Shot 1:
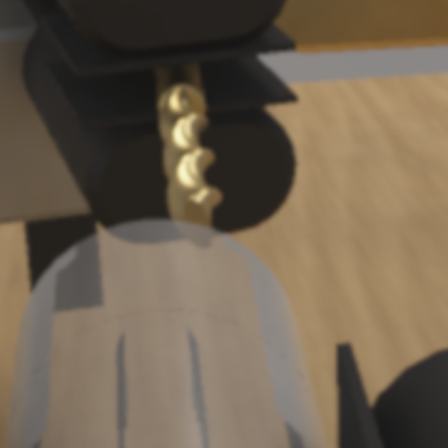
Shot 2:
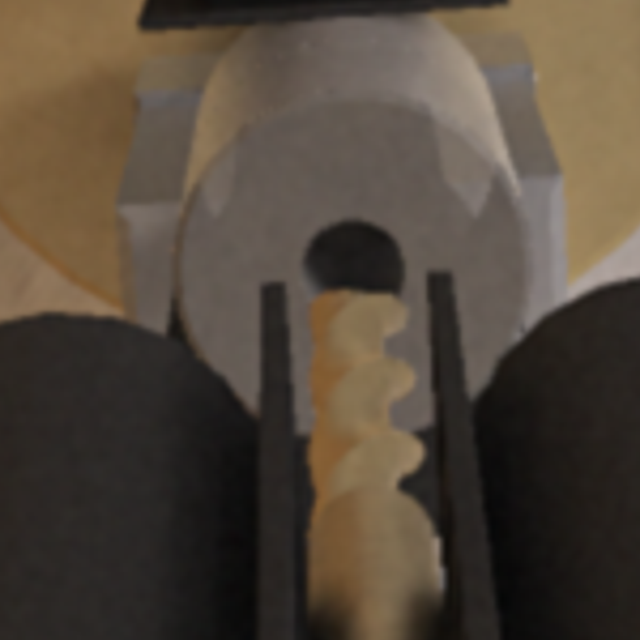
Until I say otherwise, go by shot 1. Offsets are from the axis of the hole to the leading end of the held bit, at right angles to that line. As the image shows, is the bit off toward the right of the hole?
Yes

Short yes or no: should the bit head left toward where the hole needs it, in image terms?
Yes
